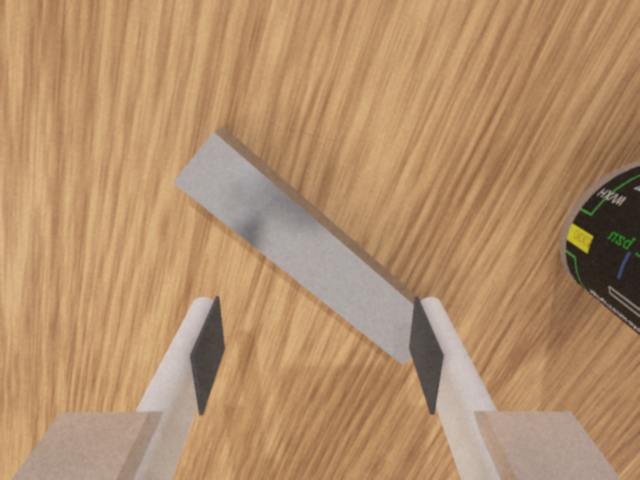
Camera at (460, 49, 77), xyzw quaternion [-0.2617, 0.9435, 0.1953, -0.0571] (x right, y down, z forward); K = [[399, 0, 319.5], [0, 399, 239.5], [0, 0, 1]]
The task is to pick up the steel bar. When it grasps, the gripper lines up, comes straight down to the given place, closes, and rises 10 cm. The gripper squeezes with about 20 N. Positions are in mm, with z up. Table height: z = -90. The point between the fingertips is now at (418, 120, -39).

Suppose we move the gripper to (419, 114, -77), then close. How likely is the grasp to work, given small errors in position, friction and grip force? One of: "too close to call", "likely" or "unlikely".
too close to call

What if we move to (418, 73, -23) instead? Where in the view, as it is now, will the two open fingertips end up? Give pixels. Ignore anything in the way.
(284, 234) and (524, 234)

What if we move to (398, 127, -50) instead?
(267, 340) and (436, 340)

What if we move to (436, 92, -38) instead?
(207, 235) and (416, 235)

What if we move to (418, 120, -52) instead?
(229, 302) and (404, 302)

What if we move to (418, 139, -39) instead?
(199, 360) and (380, 360)

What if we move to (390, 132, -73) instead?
(282, 324) and (429, 324)

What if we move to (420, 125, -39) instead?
(210, 332) and (397, 332)
